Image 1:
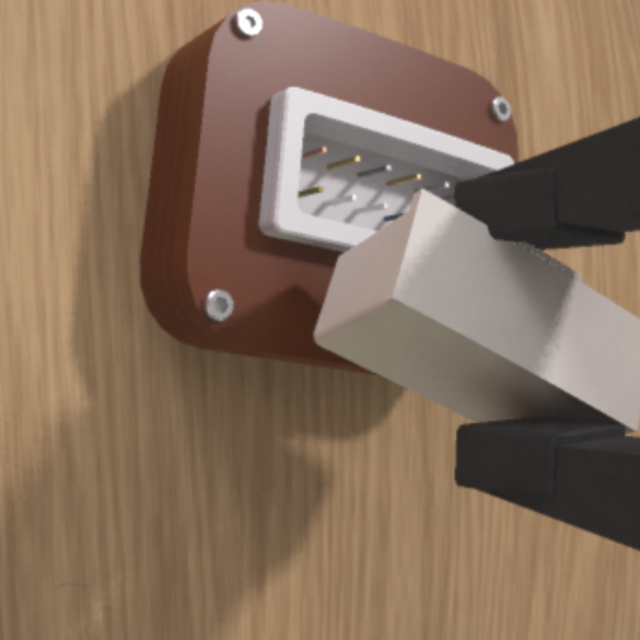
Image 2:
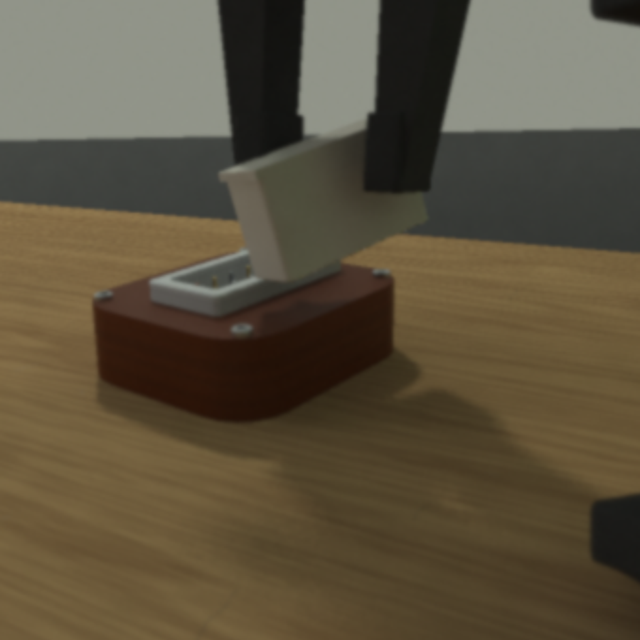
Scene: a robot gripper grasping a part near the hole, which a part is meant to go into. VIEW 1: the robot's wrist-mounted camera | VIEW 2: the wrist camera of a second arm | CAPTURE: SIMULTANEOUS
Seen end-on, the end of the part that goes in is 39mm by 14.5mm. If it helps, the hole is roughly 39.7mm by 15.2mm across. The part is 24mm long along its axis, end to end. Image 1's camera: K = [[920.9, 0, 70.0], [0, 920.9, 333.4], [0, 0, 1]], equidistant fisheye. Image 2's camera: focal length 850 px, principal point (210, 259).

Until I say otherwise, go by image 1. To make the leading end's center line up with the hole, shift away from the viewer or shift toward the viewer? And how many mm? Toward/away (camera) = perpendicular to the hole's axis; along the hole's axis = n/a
3 mm away

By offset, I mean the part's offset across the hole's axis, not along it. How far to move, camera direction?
3 mm away from the camera.

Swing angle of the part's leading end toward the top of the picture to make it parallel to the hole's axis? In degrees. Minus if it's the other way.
+13

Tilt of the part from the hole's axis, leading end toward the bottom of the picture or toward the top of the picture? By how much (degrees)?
13° down

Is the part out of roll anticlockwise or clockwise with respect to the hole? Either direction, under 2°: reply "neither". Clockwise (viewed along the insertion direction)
Clockwise

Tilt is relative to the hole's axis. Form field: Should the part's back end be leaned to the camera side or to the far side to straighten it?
The back end should be leaned 6° to the far side.

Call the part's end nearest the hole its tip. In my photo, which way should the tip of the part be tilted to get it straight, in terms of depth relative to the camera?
Toward the camera

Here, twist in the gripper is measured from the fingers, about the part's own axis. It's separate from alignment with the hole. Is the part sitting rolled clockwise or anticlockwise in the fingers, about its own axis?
Clockwise
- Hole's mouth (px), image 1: (408, 189)
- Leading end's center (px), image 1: (437, 352)
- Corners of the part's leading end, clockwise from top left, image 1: (339, 251), (545, 362), (524, 448), (310, 342)
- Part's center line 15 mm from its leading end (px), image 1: (496, 330)
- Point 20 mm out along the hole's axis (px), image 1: (497, 170)
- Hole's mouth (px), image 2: (249, 265)
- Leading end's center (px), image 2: (342, 248)
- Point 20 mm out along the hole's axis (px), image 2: (246, 181)
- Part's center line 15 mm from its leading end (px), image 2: (325, 183)
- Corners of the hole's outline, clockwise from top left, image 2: (167, 279), (276, 244), (324, 252), (216, 289)
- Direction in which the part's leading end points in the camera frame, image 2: [0.29, 0.93, 0.21]
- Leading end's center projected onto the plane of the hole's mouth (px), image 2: (343, 277)
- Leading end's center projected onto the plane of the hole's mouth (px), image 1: (409, 352)
